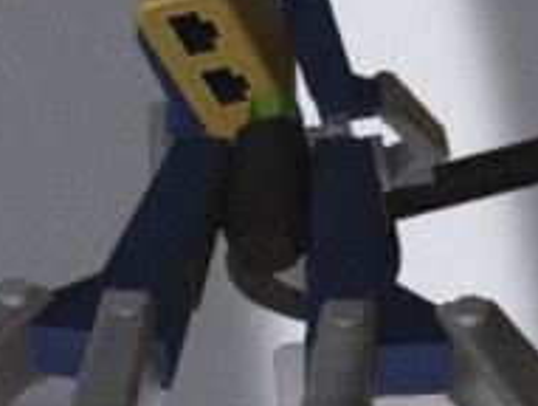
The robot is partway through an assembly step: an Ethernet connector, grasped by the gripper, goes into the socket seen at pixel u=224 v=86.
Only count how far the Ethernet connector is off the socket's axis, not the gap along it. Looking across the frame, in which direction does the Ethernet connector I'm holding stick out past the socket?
To the right.
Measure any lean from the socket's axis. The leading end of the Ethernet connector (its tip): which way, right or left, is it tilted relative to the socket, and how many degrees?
Right, 2°
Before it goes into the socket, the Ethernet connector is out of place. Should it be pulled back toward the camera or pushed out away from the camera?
Pushed out
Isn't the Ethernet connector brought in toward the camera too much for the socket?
Yes
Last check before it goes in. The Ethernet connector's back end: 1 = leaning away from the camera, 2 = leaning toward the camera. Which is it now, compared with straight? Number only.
2
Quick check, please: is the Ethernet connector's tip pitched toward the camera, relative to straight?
No
